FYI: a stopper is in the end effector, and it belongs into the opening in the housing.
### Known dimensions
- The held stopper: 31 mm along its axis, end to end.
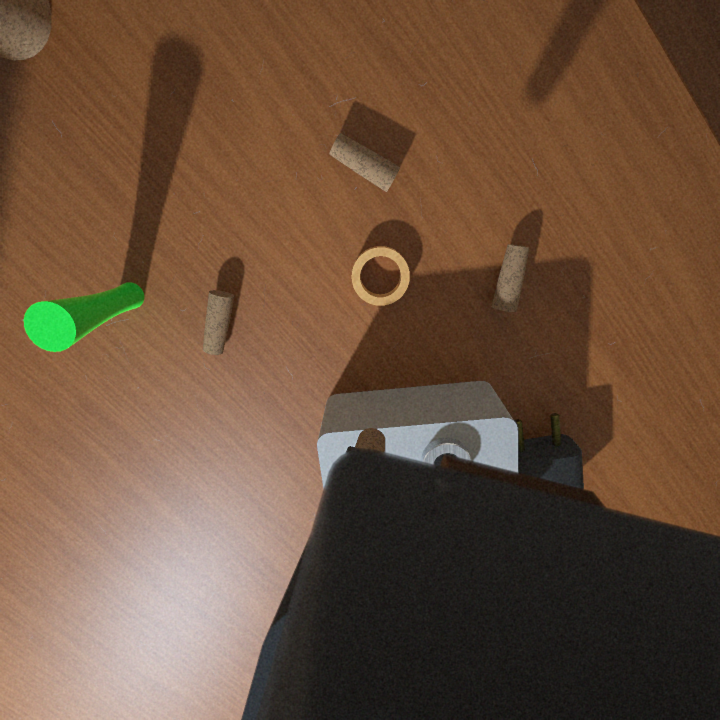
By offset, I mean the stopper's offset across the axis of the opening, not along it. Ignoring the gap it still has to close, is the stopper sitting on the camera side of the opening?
Yes
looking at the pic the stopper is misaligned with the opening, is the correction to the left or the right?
to the right
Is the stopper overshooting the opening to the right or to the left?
left
